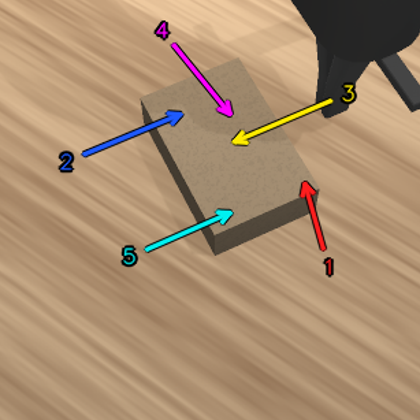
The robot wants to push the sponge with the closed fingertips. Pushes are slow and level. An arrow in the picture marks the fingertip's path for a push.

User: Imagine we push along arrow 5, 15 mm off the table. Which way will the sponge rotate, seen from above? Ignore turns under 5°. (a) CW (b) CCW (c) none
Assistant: b
